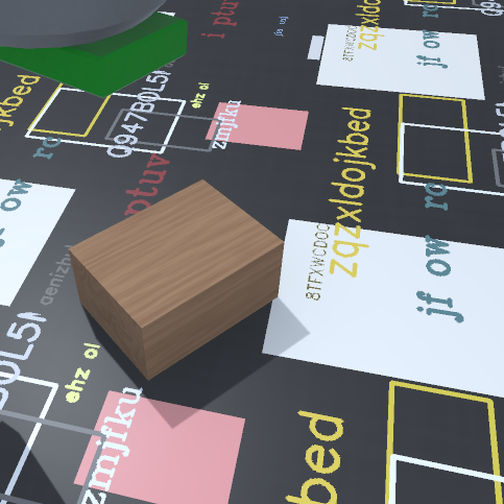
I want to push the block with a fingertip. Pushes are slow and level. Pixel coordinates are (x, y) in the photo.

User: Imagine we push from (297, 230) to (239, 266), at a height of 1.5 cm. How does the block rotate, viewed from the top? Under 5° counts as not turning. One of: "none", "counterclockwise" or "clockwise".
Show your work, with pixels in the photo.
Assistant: In the photo, it goes mostly left.
The center of mass is at (177, 273).
The push's line passes below the center of mass.
Pushing left, below the center of mass, turns it clockwise.
Answer: clockwise
